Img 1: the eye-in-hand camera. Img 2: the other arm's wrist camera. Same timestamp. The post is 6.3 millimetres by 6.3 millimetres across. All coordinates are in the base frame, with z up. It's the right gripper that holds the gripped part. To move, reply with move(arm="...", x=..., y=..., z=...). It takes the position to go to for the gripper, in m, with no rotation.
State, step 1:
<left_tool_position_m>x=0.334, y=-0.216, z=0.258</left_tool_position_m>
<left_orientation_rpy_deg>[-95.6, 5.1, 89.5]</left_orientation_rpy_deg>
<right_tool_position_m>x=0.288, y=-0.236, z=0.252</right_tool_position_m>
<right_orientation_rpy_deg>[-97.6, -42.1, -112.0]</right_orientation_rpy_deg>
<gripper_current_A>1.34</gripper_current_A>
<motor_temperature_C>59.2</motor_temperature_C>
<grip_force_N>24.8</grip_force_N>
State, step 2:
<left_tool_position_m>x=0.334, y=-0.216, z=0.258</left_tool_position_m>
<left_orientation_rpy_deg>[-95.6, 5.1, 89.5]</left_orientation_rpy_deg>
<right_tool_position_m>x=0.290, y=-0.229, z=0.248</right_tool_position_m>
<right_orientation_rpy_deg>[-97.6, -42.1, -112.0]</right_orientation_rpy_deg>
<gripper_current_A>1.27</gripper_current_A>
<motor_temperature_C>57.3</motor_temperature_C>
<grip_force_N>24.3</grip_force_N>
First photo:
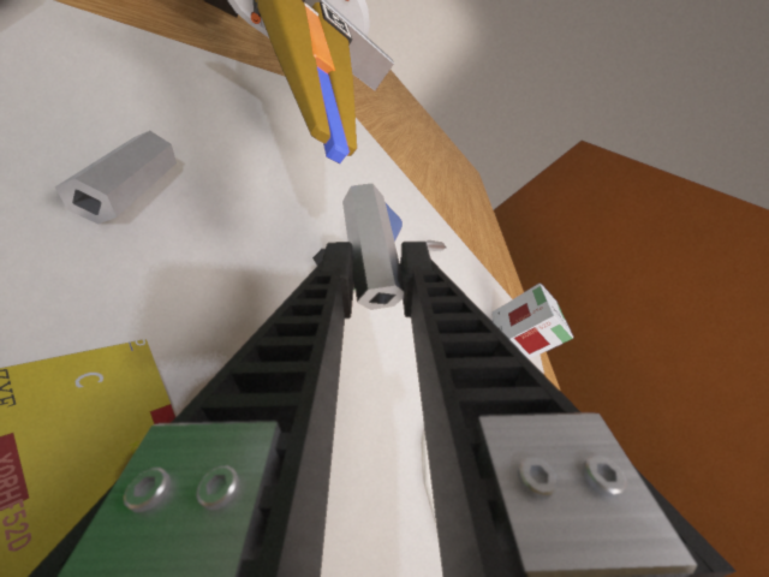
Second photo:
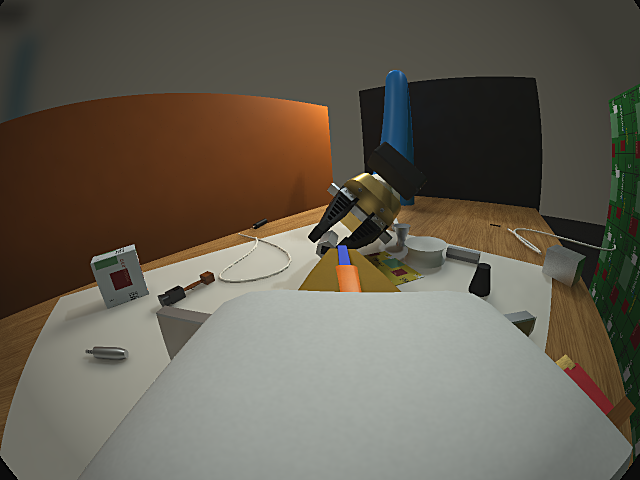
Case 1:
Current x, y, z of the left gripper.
x=0.334, y=-0.216, z=0.258
